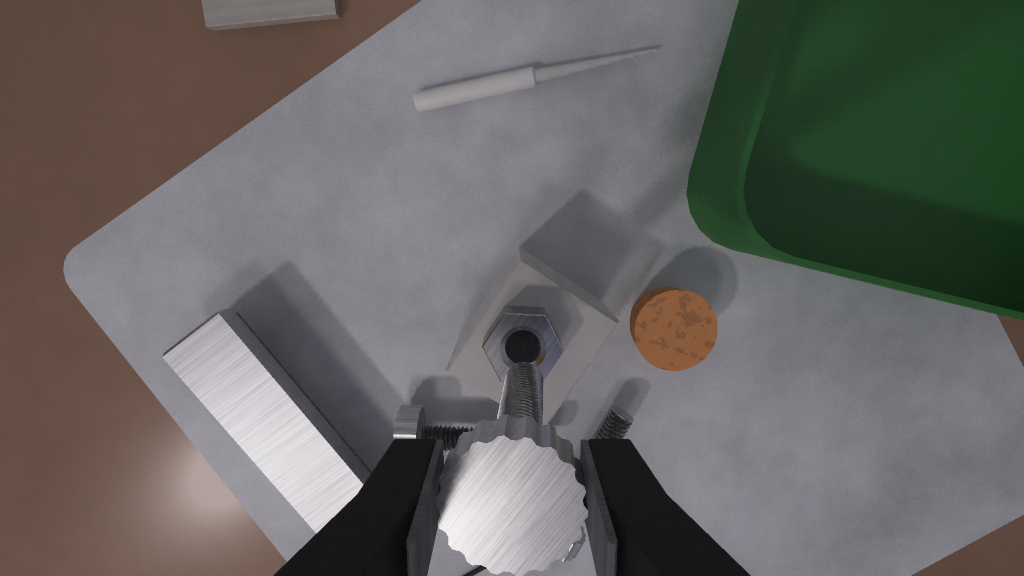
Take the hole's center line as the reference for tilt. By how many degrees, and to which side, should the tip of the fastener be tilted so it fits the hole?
3° to the left
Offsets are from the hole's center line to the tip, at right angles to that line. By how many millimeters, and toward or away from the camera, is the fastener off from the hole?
3.2 mm away from the camera.
